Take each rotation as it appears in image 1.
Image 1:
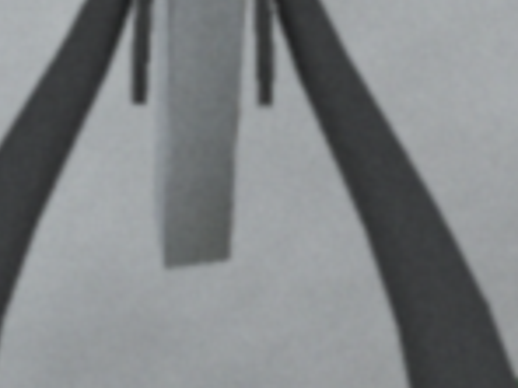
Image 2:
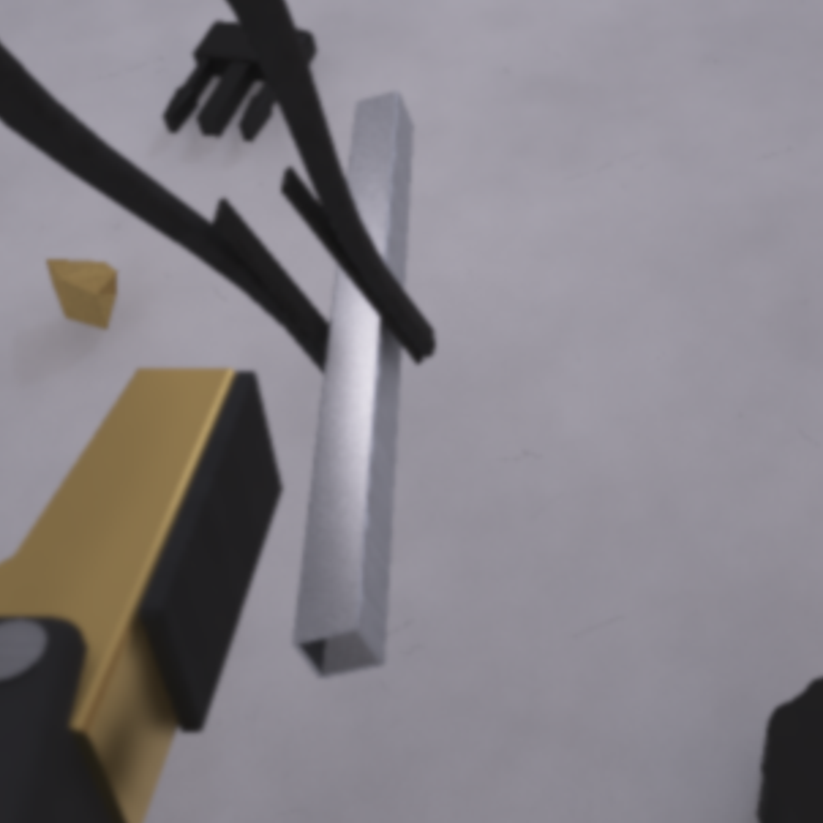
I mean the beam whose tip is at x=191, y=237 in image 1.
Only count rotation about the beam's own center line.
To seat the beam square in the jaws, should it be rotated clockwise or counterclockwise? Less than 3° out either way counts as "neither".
clockwise
